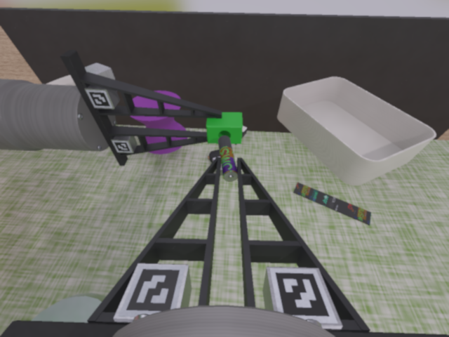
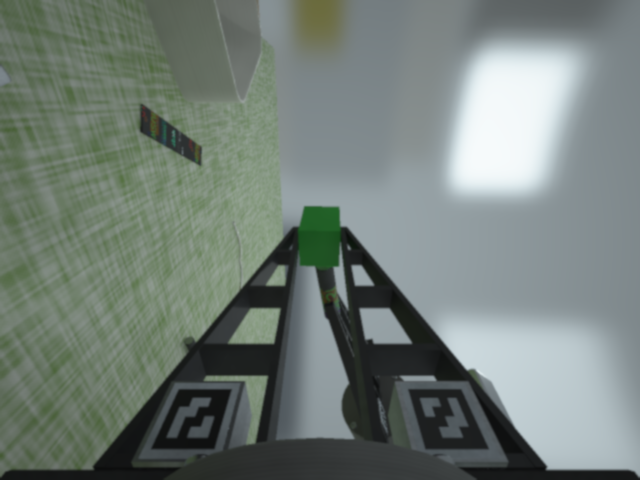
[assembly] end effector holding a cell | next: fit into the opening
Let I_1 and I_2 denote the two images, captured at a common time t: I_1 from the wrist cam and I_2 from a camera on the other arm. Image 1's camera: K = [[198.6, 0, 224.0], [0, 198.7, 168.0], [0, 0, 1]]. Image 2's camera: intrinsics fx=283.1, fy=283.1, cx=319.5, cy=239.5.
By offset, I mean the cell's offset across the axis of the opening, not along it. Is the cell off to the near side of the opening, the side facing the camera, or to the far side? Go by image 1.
near
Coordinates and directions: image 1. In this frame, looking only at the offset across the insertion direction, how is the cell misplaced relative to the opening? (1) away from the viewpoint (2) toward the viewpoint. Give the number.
2
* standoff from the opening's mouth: 8.3 mm
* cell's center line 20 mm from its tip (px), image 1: [226, 155]
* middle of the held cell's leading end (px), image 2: [323, 264]
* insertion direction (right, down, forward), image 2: [0.00, -0.88, -0.48]
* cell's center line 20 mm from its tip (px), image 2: [328, 289]
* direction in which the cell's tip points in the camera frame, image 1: [-0.11, -0.66, 0.74]
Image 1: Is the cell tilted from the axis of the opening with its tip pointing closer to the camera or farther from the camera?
farther
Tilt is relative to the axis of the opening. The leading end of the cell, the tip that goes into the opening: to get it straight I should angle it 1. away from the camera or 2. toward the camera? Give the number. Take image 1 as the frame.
2
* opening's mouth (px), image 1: [224, 135]
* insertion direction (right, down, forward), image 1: [0.03, -0.76, 0.65]
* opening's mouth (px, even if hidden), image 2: [321, 251]
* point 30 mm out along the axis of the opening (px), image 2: [321, 294]
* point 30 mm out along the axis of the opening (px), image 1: [223, 160]
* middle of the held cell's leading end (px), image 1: [224, 140]
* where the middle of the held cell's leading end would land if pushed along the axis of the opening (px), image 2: [324, 252]
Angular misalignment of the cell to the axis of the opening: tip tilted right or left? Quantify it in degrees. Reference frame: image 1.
7° left
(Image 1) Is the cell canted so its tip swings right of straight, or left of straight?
Left
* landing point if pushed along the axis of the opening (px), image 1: [224, 134]
